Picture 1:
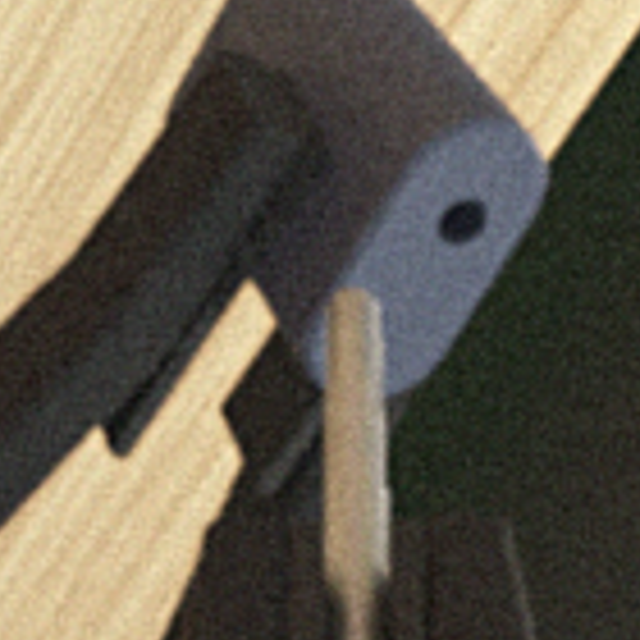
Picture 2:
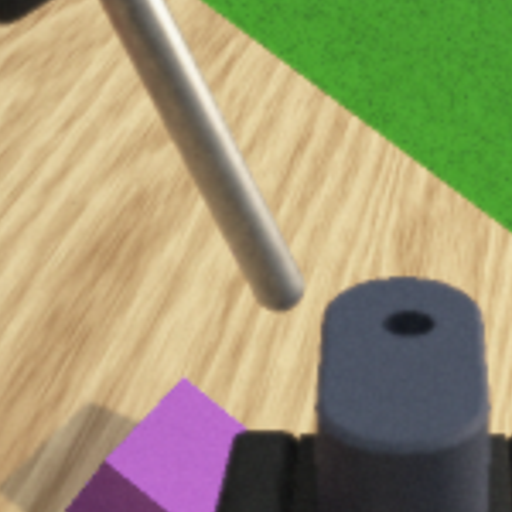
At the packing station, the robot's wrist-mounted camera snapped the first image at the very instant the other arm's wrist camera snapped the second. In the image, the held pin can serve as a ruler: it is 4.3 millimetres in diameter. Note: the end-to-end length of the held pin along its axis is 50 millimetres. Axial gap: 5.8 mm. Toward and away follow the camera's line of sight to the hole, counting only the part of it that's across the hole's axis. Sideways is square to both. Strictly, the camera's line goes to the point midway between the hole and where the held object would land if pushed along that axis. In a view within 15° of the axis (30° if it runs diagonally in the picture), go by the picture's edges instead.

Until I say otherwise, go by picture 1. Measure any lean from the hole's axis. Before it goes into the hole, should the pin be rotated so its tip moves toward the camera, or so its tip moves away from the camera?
It should be rotated so its tip moves toward the camera.
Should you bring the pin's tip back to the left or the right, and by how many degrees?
The left, 17°
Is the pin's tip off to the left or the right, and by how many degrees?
The right, 17°
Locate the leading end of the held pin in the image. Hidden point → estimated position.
[353, 299]
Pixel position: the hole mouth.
[462, 222]
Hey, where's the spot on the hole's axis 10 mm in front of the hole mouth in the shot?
[512, 286]
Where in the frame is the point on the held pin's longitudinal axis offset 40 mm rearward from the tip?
[357, 621]
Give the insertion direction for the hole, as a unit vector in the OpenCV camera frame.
[-0.37, -0.60, 0.71]
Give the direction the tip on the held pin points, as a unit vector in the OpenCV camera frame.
[-0.01, -0.60, 0.80]
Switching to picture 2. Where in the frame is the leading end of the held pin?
[288, 305]
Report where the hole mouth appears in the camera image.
[408, 323]
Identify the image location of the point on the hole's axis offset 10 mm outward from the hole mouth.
[409, 221]
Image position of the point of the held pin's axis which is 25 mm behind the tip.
[159, 53]
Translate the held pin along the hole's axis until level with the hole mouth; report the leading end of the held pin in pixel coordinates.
[291, 366]
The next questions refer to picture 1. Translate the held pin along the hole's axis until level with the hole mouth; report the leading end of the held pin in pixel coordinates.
[327, 261]
